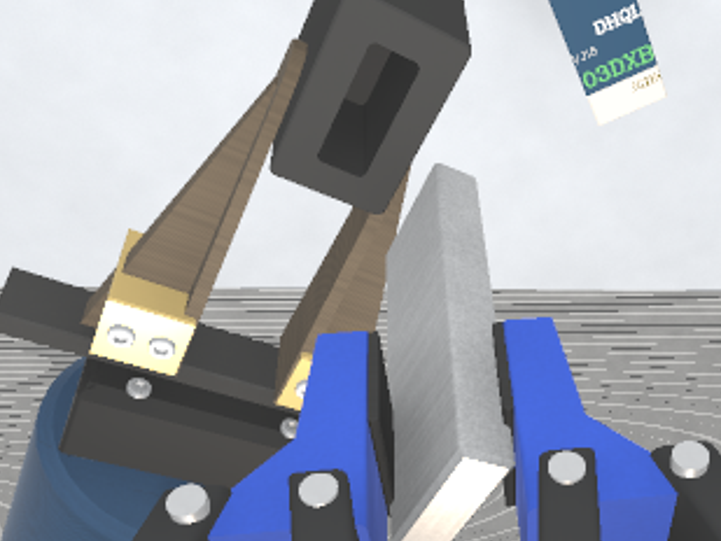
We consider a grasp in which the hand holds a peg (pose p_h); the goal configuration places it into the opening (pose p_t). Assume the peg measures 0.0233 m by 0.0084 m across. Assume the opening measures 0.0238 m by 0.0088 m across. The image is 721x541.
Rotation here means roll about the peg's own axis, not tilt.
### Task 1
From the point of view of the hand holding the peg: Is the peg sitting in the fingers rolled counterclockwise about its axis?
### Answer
no

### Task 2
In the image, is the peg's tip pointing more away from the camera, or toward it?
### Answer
away

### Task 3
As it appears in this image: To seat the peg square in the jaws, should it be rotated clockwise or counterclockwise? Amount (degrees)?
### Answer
counterclockwise, 29.3°

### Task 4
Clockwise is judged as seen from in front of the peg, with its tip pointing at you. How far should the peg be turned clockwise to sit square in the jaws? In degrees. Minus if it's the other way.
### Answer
29.3
